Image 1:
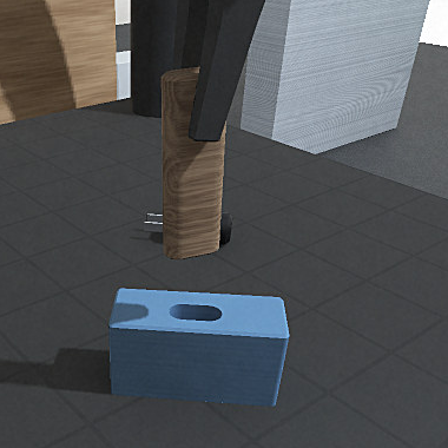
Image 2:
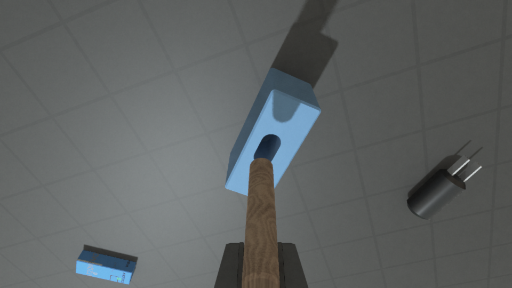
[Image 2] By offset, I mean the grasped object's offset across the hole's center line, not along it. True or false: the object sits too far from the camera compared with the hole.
False
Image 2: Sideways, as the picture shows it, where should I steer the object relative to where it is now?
Further right
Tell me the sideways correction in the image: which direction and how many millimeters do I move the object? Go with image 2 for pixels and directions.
Right, 3.6 mm
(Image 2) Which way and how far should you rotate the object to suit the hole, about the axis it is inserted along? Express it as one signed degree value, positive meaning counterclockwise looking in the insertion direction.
-23°
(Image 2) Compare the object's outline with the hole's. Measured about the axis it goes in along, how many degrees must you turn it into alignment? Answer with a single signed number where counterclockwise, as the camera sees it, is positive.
-23 degrees
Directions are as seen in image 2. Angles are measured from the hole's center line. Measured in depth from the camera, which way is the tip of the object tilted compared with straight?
Away from the camera
